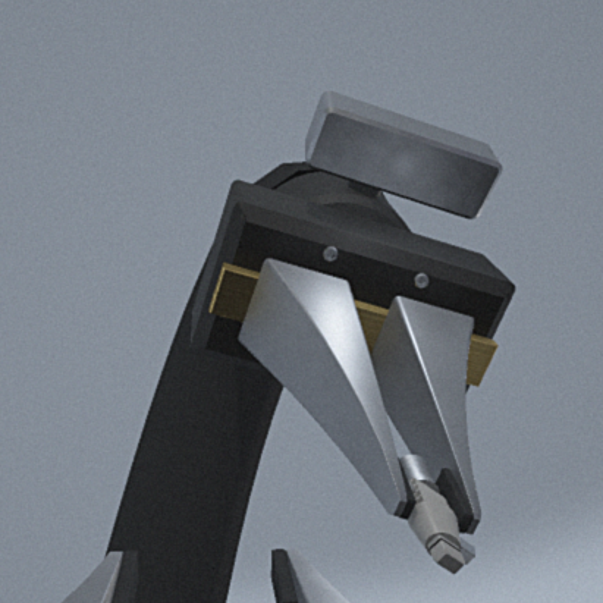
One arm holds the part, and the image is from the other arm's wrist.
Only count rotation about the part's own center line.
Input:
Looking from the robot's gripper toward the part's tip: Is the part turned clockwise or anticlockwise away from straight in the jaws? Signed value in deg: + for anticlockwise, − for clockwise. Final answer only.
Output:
20

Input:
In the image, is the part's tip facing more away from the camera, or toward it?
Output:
Toward

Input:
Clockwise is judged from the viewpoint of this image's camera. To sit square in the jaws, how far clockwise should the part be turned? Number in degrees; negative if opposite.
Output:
-20
